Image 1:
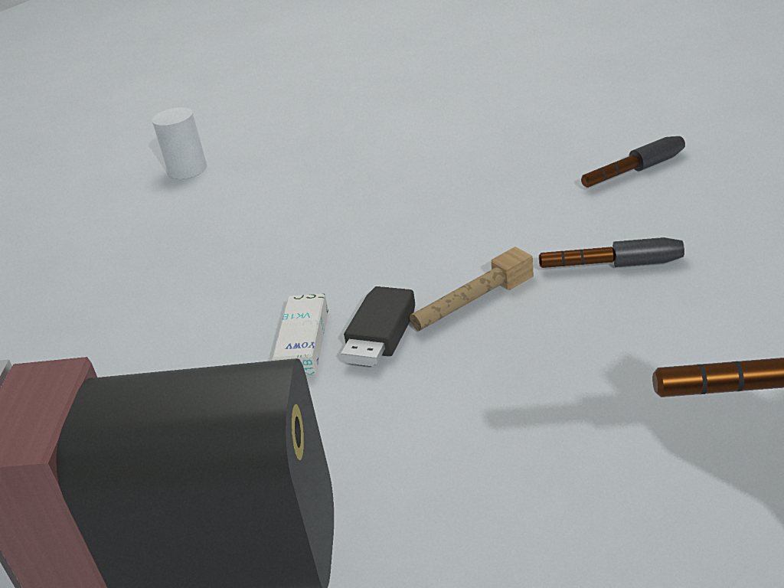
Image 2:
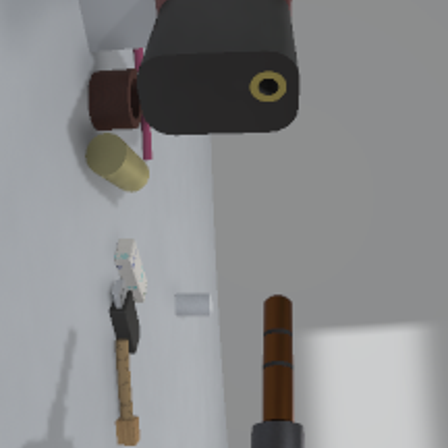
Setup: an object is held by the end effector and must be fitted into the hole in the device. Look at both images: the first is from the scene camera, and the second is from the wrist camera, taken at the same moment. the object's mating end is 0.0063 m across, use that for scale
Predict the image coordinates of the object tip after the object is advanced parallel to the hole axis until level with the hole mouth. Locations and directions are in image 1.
[300, 414]
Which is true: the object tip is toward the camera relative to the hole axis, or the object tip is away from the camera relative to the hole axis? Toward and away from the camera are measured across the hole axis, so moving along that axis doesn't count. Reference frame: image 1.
Away
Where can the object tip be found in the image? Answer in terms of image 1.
[655, 382]
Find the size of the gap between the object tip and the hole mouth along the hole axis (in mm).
76 mm
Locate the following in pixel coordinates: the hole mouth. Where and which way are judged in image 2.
[268, 86]
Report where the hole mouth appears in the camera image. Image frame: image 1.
[297, 432]
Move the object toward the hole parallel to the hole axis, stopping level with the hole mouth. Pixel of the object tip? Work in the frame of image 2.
[268, 100]
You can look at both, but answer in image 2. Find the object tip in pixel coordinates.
[277, 299]
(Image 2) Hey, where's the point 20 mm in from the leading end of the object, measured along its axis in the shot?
[277, 382]
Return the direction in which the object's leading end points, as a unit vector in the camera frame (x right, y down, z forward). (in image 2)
[0.00, -0.74, 0.67]
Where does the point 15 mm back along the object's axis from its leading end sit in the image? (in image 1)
[726, 377]
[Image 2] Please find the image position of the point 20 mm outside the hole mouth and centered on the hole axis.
[270, 124]
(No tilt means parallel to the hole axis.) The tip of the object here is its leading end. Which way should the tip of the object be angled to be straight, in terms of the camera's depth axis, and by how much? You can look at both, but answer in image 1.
Away from the camera, 3°
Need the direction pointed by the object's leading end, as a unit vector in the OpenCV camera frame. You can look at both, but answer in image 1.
[-1.00, 0.08, 0.04]
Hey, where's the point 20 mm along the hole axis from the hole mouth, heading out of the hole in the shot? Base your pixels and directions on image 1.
[390, 423]
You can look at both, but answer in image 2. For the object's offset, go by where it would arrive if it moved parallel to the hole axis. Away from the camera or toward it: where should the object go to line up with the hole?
Toward it
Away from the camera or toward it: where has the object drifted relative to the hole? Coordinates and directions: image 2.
Away from it
